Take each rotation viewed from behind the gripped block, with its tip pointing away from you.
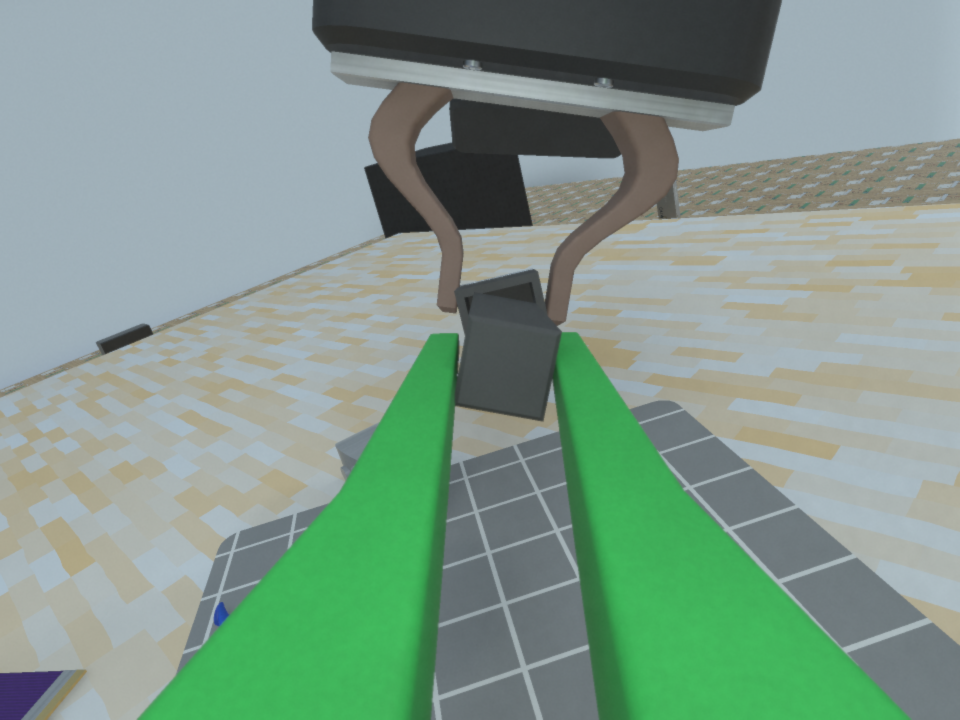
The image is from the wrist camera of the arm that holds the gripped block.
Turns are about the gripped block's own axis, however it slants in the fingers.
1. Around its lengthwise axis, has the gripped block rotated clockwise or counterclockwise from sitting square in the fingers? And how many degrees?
11 degrees clockwise

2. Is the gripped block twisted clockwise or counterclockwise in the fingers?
Clockwise
